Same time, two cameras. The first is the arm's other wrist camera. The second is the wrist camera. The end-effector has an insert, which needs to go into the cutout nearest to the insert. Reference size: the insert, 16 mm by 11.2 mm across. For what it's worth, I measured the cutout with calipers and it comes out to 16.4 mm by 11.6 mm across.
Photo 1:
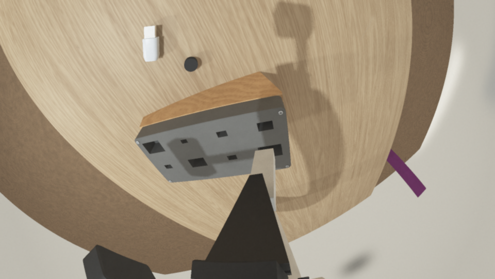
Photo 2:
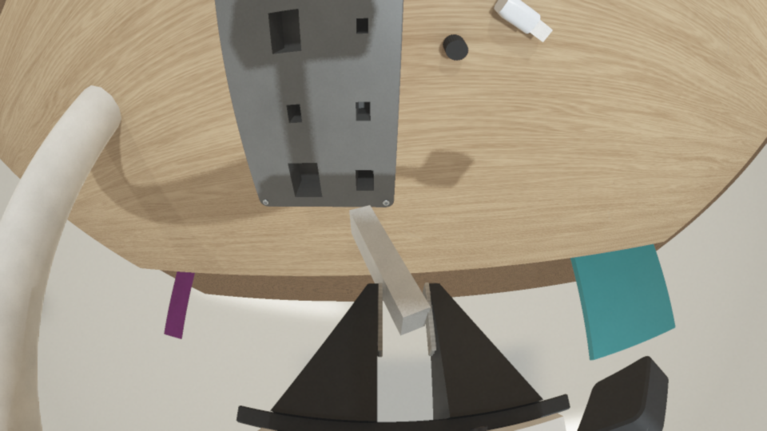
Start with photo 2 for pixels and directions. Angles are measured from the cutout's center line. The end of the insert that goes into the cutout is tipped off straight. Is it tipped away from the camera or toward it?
away
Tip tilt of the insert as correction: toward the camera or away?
As correction, the tip should be tilted 5° toward the camera.
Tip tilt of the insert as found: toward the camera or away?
As found, the tip is tilted 5° away from the camera.
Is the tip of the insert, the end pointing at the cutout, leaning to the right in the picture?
No
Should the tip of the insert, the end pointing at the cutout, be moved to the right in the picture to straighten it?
Yes
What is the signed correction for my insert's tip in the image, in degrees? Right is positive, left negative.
22°
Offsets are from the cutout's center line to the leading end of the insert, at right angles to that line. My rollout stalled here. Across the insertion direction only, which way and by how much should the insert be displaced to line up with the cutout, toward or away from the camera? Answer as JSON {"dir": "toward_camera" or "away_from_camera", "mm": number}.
{"dir": "away_from_camera", "mm": 3.2}
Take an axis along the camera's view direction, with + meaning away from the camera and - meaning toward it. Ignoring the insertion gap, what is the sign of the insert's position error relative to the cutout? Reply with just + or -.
-
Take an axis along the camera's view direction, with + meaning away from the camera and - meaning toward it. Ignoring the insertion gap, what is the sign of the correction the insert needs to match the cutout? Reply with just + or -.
+
